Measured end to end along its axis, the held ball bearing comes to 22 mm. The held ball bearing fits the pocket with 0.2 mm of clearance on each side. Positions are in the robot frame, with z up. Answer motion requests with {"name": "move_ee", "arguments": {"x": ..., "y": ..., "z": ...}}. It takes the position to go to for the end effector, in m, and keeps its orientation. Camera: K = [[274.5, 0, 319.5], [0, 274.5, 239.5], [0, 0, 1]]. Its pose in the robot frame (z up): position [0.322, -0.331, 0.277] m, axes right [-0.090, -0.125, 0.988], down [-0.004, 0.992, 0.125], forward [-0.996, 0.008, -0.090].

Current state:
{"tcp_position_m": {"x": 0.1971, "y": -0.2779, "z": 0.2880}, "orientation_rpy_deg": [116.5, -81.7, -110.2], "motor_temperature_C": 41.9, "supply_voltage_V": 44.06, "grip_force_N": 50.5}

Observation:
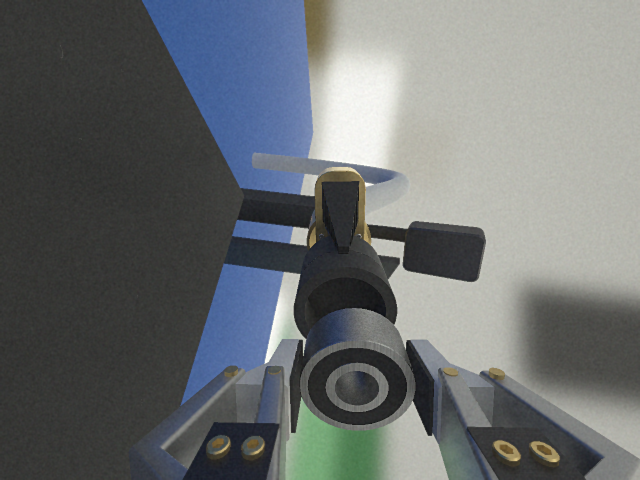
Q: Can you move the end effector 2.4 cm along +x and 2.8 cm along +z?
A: {"name": "move_ee", "arguments": {"x": 0.2211, "y": -0.2779, "z": 0.3160}}
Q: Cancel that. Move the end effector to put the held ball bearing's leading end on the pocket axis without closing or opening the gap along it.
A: {"name": "move_ee", "arguments": {"x": 0.1973, "y": -0.2777, "z": 0.2854}}
